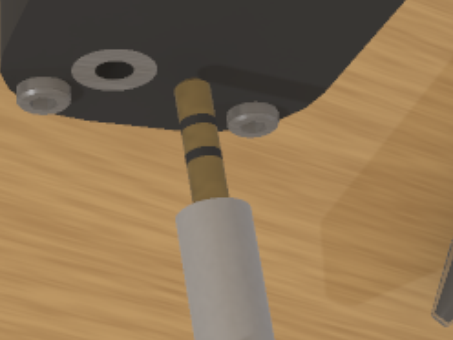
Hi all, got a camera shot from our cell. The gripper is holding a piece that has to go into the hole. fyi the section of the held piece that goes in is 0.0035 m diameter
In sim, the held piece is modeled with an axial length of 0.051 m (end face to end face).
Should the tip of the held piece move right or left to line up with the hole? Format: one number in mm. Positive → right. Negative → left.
-7.3

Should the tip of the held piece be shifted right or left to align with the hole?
Left
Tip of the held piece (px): (191, 84)
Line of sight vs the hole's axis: 61°
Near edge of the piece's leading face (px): (191, 78)
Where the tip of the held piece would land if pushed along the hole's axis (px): (190, 67)
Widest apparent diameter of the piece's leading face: 25 px
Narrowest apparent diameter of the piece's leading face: 12 px

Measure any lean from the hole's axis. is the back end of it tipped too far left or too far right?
right

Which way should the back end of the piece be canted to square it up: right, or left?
It should be canted left.
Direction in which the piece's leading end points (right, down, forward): [-0.17, -0.91, 0.38]
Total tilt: 5°
